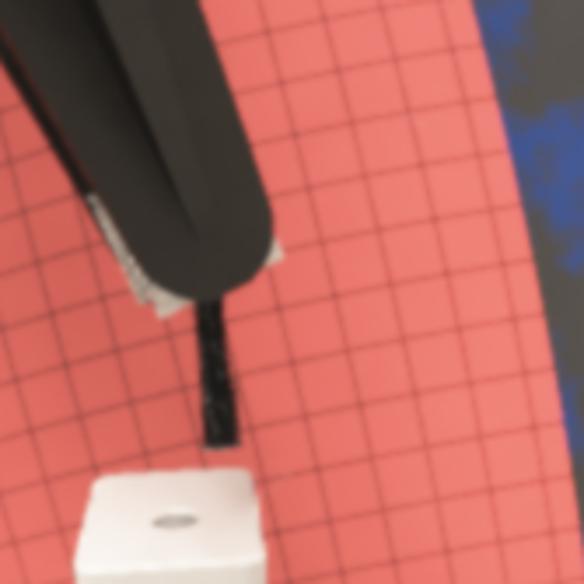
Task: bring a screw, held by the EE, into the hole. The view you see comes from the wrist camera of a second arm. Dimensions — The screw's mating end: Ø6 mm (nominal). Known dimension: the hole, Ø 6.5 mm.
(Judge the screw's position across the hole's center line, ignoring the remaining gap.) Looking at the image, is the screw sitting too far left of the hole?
No
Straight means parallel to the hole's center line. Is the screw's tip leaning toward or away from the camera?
It's leaning toward the camera.
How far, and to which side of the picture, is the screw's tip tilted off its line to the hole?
3° to the right
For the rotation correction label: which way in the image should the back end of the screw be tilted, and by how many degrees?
Right, 3°
